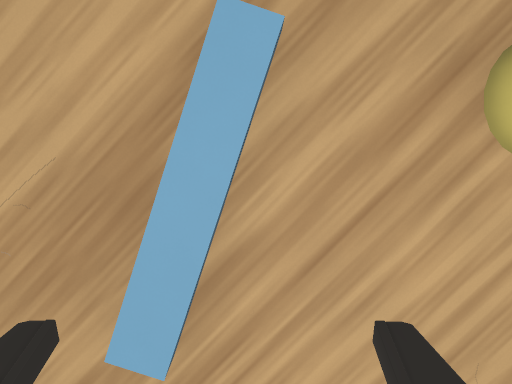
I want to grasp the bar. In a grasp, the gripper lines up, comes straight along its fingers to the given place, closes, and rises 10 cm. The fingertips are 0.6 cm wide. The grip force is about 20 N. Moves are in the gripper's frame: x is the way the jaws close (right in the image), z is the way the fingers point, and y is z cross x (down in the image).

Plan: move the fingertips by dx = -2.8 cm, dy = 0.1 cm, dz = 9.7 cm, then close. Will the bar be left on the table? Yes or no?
No

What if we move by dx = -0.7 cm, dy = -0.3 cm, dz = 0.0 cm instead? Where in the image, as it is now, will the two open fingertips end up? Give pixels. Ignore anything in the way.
(26, 319) and (343, 320)
